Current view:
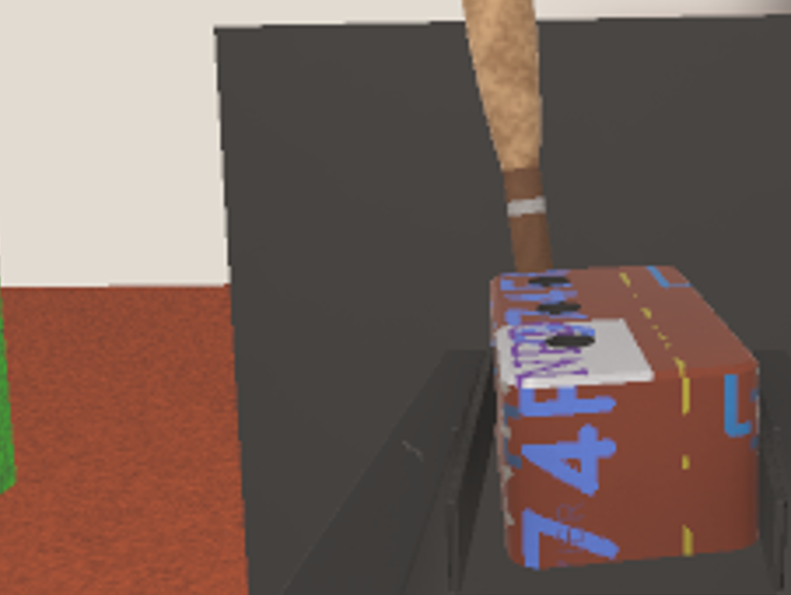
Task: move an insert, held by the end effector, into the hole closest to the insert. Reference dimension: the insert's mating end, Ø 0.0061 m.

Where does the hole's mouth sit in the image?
(549, 280)
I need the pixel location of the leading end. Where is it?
(535, 271)
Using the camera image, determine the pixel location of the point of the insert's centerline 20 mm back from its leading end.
(518, 152)
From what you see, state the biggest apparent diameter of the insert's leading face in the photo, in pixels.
37
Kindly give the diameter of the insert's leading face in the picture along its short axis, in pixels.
3
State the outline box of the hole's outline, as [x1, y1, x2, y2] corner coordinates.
[528, 275, 569, 286]
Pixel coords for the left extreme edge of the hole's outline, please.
(528, 281)
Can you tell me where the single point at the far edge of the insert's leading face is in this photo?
(535, 270)
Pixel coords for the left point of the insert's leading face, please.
(516, 274)
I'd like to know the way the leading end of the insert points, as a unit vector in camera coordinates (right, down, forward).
[0.14, 0.99, -0.05]
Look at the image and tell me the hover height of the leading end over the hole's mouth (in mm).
0.7
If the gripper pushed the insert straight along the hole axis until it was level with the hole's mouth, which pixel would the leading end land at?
(535, 276)
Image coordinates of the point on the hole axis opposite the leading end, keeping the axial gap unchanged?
(548, 276)
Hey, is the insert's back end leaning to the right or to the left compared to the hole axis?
left
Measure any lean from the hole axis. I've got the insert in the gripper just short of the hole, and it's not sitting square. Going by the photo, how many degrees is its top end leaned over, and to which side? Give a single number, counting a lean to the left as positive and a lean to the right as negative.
6°
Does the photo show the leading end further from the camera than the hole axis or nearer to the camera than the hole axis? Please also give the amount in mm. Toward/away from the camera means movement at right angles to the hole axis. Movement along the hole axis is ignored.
Hard to tell from this view: probably between 2.0 mm further and 12.0 mm further. A closer look or another angle would help.
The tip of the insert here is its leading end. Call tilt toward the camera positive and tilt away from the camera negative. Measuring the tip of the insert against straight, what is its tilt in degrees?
+10°
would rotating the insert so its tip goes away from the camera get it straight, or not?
yes
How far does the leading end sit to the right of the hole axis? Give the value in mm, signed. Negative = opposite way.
-2.3
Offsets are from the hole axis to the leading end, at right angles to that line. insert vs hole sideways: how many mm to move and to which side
2.3 mm, right
